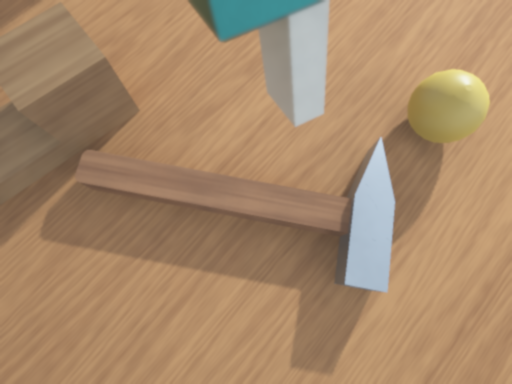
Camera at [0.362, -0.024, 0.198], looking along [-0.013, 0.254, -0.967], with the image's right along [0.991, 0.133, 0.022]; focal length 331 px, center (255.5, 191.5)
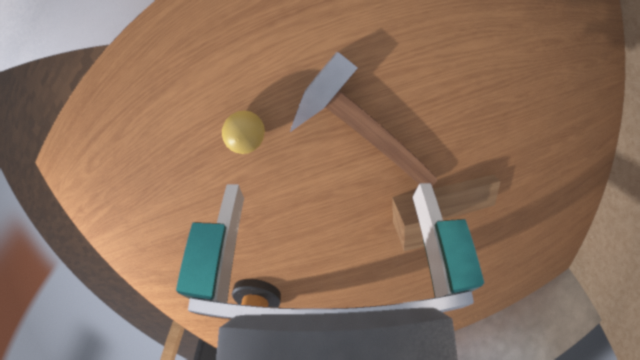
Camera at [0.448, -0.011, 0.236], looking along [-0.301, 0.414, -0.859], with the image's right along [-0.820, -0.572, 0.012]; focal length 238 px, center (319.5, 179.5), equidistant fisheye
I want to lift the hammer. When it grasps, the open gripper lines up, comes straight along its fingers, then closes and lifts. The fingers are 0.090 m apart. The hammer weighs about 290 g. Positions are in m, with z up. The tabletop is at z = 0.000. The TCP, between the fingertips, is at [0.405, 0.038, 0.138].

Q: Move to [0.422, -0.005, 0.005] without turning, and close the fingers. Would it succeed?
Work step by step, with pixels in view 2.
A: Open fingertips: [287, 73] and [381, 74]
Their height above the table: 0.005 m
Way in: clear.
The fingers overlap it by 0.020 m from their tips.
Width at the pads: 0.035 m
Once gripped, the pads press on it head-on.
Weight: about 290 g
Center of mass: [330, 94]
The pads can hold that.
Answer: Yes.

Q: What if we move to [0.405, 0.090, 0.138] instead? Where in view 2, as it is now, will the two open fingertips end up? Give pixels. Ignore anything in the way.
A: [211, 246] and [354, 249]

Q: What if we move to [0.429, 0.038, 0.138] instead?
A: [201, 168] and [384, 166]

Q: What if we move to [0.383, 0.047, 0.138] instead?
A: [272, 221] and [429, 218]

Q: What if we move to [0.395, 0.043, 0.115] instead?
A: [263, 184] and [408, 183]
